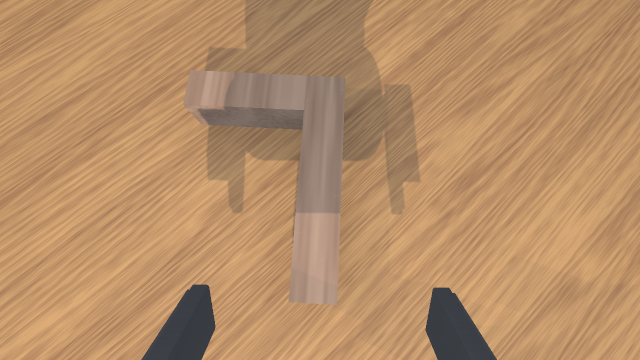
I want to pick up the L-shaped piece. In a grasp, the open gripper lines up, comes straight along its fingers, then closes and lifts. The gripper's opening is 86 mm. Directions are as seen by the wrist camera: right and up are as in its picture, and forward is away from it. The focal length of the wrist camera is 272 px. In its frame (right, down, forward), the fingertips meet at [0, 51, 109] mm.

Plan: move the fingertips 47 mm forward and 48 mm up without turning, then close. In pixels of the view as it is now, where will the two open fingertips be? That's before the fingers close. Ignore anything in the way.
[244, 184] and [395, 186]

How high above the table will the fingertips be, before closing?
11 mm

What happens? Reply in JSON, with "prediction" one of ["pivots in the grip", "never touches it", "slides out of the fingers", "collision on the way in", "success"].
{"prediction": "success"}
